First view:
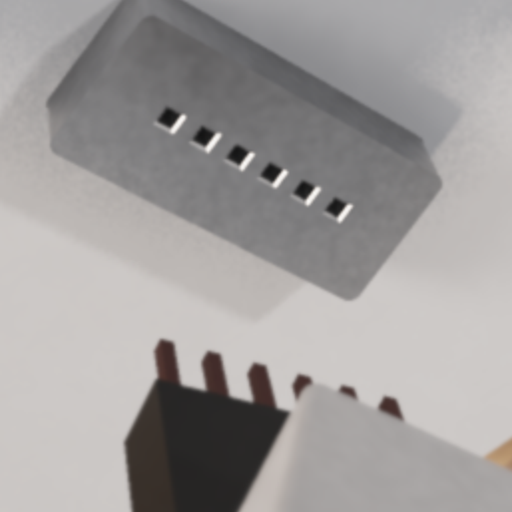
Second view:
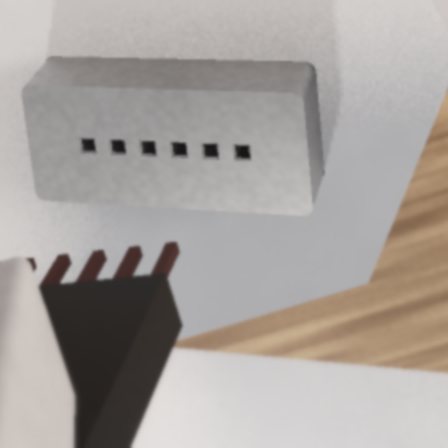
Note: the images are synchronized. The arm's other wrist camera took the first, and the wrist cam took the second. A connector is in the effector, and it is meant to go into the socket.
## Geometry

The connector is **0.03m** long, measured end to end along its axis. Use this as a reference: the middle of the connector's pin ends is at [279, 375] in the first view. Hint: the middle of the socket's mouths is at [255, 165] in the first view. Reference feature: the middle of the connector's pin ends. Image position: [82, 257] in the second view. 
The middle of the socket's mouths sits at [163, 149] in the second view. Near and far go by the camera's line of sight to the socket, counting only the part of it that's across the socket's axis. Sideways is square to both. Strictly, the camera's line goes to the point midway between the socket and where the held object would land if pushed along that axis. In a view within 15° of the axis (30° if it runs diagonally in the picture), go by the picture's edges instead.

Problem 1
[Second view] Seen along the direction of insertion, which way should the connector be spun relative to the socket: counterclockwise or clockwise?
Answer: It should be spun clockwise.
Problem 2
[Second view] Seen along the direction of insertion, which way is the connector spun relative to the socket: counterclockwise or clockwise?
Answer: It's spun counterclockwise.
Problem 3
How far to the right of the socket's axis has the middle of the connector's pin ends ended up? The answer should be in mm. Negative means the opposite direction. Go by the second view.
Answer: -1.2
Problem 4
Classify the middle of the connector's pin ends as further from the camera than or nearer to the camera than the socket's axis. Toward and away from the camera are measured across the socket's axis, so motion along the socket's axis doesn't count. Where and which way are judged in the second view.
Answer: Nearer
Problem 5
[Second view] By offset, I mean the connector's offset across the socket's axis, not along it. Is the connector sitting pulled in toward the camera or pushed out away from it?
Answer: Pulled in toward the camera, 2.0 mm.
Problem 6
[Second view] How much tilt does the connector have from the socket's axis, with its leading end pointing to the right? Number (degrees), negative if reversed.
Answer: 0
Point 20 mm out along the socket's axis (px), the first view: [311, 351]
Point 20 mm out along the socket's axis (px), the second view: [80, 297]
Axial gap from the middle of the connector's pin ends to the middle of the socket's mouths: 19.0 mm
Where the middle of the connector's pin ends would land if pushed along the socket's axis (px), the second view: [161, 122]
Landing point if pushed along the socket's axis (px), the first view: [231, 194]
